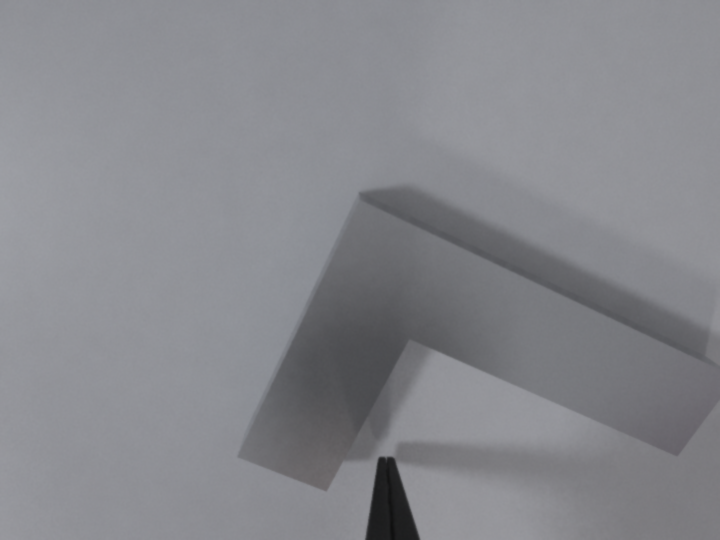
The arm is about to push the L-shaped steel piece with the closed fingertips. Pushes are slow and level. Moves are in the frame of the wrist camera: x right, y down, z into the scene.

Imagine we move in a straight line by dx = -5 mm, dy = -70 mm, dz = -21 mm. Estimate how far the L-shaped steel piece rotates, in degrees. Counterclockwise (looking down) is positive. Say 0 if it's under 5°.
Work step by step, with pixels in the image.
The push goes from (385, 463) to (370, 205).
In the image, it goes mostly up.
The center of mass is at (458, 347).
The push's line passes left of the center of mass.
Pushing up, left of the center of mass, turns it clockwise.
Answer: -36

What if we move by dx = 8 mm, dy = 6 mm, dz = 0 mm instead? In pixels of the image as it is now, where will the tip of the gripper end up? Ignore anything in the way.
(415, 486)

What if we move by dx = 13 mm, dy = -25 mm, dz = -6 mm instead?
(434, 378)

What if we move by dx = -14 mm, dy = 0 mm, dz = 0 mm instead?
(335, 463)

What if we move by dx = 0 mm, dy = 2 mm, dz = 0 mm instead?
(385, 469)
